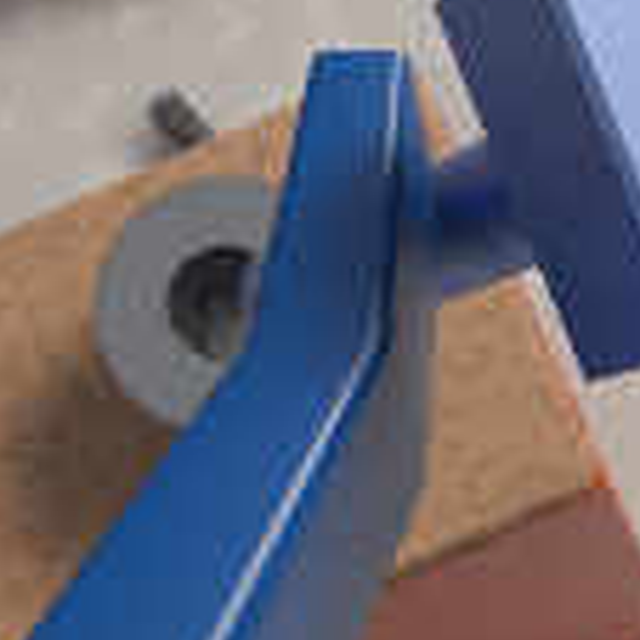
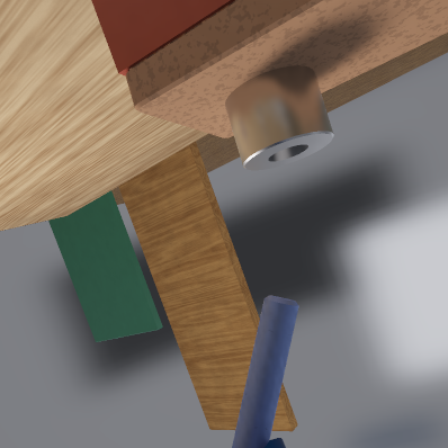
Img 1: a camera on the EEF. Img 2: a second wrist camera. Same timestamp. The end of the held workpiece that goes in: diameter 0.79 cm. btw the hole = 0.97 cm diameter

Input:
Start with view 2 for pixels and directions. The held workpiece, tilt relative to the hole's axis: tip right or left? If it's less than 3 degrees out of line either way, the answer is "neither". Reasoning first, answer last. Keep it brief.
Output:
Tip at (282, 298)
30 mm back along its center line: (253, 428)
If it were straight, that would be at (321, 429)
The difference has a component of 64.5 px left
At about 4.48 px/mm, that's 64.5 / 4.48 = 14.4 mm
Its back end leans asin(14.4 / 30) = 29° that way, so its tip points right
Final answer: Right

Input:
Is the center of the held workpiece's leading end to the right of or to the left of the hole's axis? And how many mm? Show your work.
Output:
Tip at (282, 298), hole at (288, 153)
Gap along the axis ≈ 31.8 mm
Pushed straight in, it lands at (242, 162)
Its miss has a component of 47.1 px left
Scale that way ≈ 4.41 px/mm
Offset = 47.1 / 4.41 = 10.7 mm
Final answer: Left, 10.7 mm

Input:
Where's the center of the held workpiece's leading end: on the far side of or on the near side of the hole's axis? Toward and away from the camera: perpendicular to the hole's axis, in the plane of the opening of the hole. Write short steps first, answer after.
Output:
View 2: tip at (282, 298), hole at (288, 153)
View 1: tip at (290, 298), hole at (224, 302)
Let g be the gap along the axis, d the offset away from view 2's camera, and s the offset to the right in view 2
s ≈ -10.7 mm
In view 2 it looks 29.6 mm out along the axis: 0.97 g + 0.23 d + 0.01 s = 29.6
In view 1 it looks -2.9 mm across the axis (down is positive): -0.76 d + 0.65 s = -2.9
Solving: g = 31.9 mm, d = -5.3 mm
Final answer: Near side
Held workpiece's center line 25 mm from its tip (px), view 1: (428, 238)
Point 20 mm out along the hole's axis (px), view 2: (313, 235)
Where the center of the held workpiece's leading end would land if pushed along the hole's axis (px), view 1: (357, 355)

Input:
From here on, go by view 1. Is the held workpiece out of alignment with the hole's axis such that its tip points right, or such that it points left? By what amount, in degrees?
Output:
Left, 29 degrees
